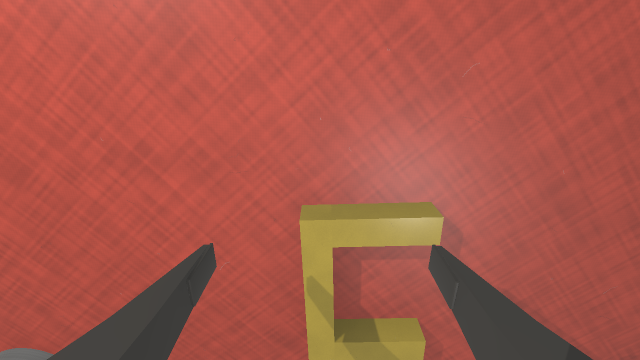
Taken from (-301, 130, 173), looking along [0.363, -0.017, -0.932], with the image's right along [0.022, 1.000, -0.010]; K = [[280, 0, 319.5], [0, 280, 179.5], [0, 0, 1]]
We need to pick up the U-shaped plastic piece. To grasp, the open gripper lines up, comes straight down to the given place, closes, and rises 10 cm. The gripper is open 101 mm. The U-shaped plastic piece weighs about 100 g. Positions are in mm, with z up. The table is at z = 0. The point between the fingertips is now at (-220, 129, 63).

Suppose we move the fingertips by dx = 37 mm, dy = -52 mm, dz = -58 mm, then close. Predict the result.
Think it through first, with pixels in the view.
Open fingertips: (180, 249) and (321, 250)
Their height above the table: 6 mm
Way in: a finger hits the U-shaped plastic piece at (323, 255).
Answer: A finger hits the U-shaped plastic piece on the way in.

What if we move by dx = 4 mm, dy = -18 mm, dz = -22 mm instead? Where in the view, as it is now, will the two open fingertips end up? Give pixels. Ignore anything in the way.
(198, 236) and (381, 237)

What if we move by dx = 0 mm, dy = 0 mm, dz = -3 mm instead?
(217, 250) and (427, 251)

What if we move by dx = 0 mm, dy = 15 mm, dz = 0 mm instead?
(246, 254) and (461, 255)

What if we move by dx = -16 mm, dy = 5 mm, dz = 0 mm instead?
(220, 224) and (445, 225)

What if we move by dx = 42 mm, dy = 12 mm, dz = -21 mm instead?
(258, 291) and (428, 292)

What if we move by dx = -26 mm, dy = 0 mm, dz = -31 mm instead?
(228, 179) and (415, 180)

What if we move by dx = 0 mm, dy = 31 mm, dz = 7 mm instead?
(279, 262) and (505, 264)
